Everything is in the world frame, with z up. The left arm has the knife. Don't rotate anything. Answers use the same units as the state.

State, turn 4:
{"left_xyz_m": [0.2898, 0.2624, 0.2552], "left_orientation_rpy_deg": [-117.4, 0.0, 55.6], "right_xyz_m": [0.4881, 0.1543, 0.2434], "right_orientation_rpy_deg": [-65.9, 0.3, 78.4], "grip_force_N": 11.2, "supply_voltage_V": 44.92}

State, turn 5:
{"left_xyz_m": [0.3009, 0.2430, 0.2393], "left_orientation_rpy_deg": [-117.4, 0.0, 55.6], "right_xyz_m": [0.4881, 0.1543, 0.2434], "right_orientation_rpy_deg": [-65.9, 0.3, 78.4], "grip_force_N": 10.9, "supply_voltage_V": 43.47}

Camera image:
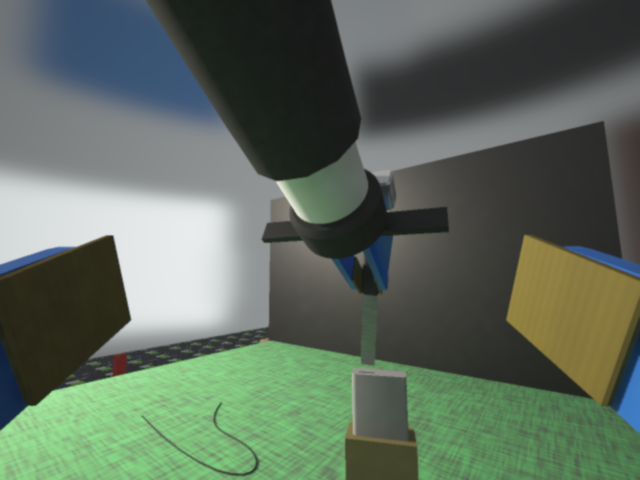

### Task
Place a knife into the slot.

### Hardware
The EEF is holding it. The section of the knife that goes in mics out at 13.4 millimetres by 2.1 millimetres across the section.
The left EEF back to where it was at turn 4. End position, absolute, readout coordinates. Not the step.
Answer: [0.2898, 0.2624, 0.2552]
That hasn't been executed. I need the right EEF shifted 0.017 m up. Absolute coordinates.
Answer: [0.4881, 0.1543, 0.2604]
